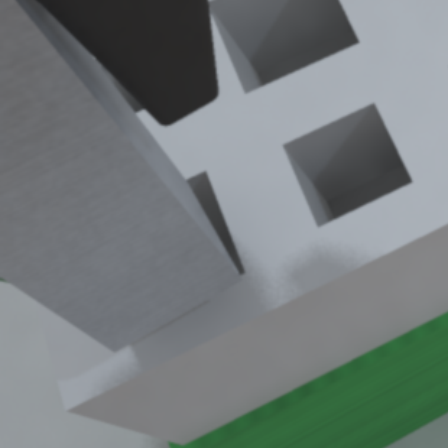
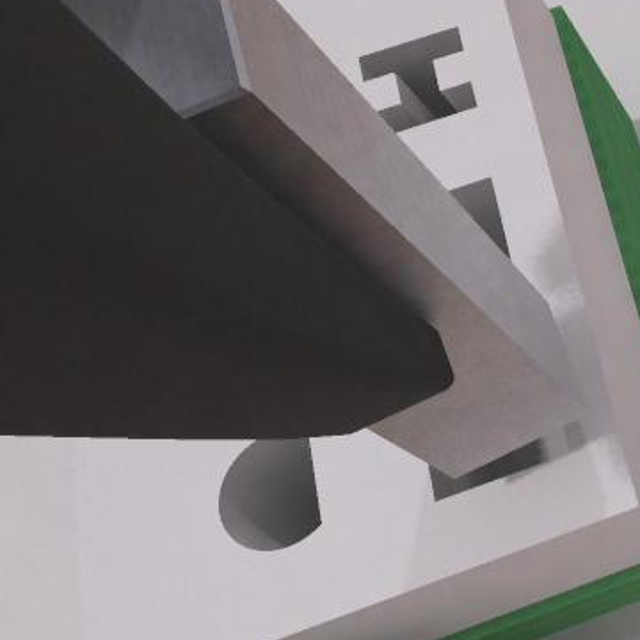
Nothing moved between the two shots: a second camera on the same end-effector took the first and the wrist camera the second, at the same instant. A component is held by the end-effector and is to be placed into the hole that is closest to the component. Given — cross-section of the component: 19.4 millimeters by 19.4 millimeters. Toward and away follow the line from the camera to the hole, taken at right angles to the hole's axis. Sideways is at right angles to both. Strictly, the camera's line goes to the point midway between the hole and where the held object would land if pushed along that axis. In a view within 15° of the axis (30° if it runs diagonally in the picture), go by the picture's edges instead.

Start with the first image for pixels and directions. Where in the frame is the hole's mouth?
(165, 248)

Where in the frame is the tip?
(153, 263)

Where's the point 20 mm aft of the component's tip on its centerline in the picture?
(96, 208)

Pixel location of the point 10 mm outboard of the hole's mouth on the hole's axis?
(135, 226)

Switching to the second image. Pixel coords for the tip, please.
(504, 388)

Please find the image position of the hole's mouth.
(489, 414)

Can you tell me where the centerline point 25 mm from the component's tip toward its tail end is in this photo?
(411, 311)

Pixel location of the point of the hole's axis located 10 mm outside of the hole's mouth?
(457, 397)

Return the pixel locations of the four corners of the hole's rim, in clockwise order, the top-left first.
(411, 377), (540, 332), (569, 453), (435, 501)

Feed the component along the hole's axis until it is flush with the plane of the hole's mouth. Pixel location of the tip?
(526, 401)

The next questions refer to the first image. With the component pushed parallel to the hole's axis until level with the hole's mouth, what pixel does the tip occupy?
(176, 278)

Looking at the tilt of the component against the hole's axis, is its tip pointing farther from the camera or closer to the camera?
Farther

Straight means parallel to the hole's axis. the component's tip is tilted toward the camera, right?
no

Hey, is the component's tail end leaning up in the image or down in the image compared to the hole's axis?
Up

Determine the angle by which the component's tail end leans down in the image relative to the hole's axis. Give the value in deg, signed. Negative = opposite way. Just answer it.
-5.1

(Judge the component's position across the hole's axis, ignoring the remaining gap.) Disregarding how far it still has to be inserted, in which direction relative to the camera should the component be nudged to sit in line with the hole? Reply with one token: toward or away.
away

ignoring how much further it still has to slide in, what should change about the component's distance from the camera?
make it farther

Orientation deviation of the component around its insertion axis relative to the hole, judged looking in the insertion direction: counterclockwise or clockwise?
counterclockwise

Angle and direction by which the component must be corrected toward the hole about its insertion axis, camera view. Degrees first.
7.3° clockwise

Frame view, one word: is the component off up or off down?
down

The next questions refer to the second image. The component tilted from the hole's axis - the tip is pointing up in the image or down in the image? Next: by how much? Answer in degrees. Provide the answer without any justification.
4.0° down

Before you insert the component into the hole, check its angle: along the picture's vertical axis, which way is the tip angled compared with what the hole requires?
Down

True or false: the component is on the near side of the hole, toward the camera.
True

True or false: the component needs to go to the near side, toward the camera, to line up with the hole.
False
